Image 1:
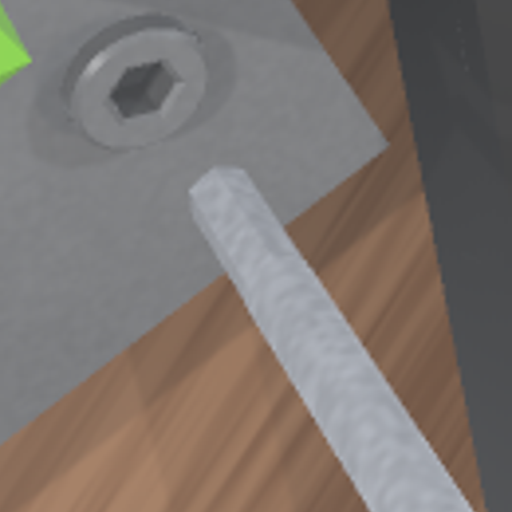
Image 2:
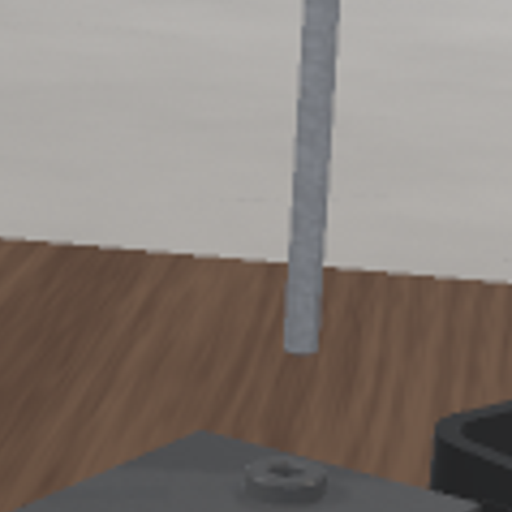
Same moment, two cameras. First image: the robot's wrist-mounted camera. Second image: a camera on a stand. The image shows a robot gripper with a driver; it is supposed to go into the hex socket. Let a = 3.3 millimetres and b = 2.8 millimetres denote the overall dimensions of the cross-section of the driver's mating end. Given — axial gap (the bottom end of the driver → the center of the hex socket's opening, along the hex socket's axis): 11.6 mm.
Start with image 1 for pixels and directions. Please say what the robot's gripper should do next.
Twist the driver 21° counterclockwise, as seen from its tail end. Then push it straight in.
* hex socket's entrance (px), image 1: (144, 93)
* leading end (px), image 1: (216, 190)
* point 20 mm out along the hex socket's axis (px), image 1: (259, 277)
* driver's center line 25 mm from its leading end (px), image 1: (390, 462)
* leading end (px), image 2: (300, 351)
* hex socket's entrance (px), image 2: (286, 468)
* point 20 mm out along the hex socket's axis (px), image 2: (303, 264)
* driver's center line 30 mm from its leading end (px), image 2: (319, 34)
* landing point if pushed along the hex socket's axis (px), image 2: (291, 468)
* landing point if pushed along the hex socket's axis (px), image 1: (153, 90)

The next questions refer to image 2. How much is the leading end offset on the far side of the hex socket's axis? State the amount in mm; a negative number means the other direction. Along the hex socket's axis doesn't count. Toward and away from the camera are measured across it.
+0.3
